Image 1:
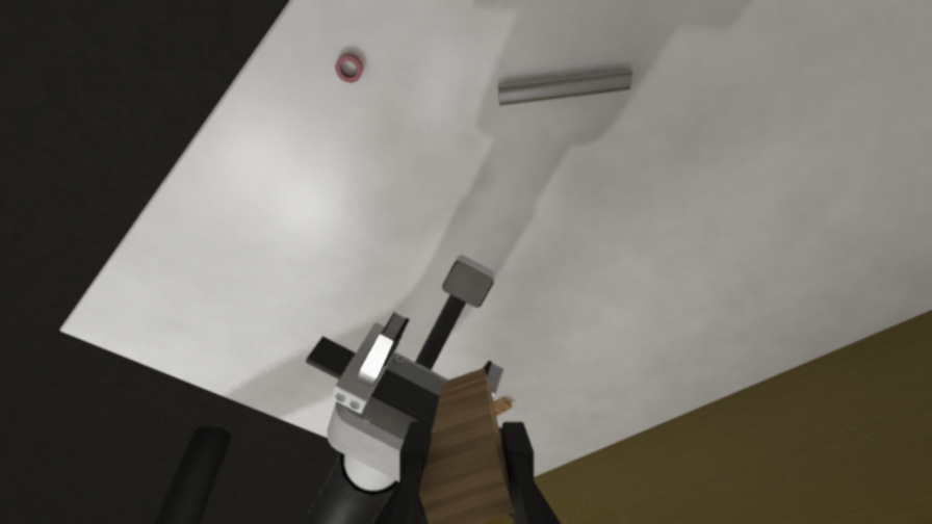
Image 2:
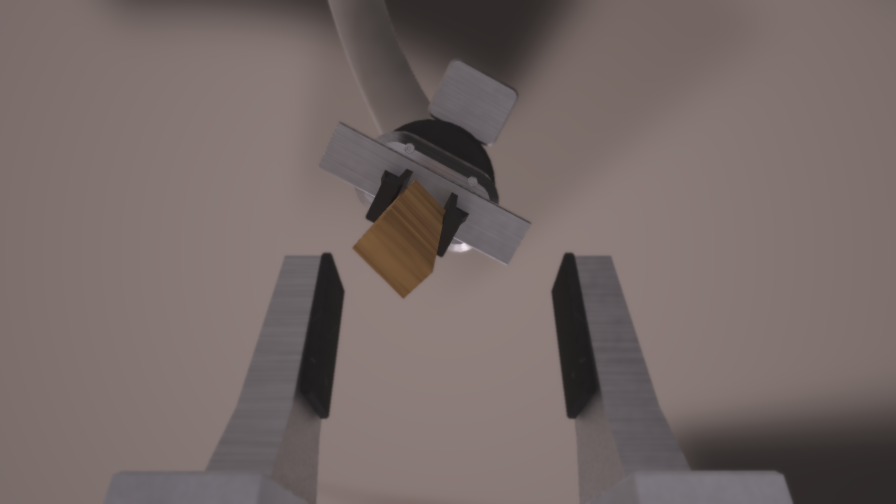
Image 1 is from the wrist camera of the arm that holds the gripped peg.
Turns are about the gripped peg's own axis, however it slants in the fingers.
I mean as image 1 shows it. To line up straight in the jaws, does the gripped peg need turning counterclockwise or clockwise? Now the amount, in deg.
Clockwise, 19 deg
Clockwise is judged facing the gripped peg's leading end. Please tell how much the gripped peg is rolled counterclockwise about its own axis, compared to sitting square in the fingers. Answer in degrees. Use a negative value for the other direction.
-19
